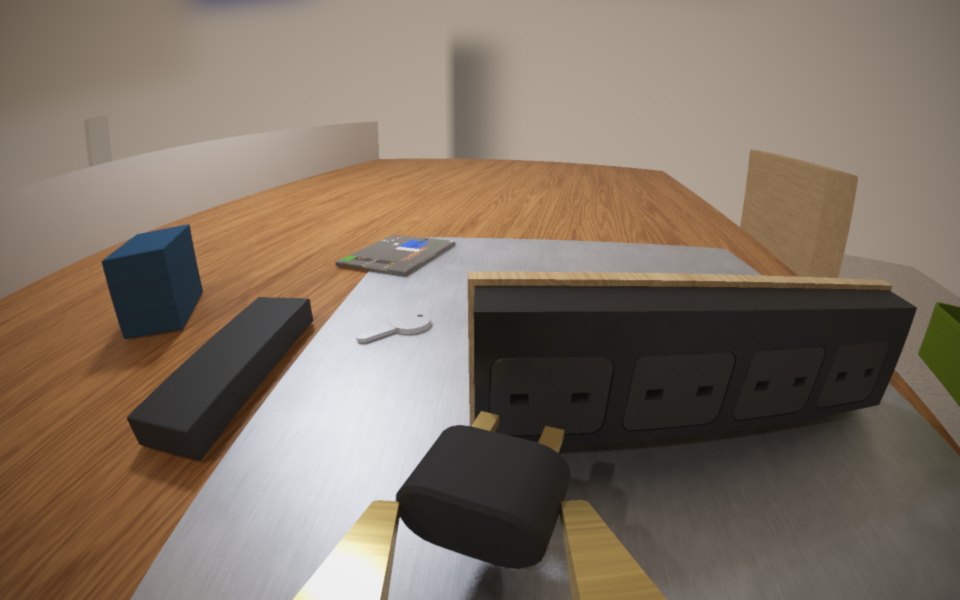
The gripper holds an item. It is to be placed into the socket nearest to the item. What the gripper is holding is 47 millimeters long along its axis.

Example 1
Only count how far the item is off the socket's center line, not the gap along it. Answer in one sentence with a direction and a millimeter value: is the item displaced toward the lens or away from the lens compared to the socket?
It is displaced 2.6 mm toward the lens.
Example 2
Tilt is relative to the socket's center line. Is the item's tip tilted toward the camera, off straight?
No.
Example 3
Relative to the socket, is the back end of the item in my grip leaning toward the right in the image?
No
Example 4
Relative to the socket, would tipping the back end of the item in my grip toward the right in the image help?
Yes
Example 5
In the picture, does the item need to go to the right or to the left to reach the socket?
It needs to go to the right.
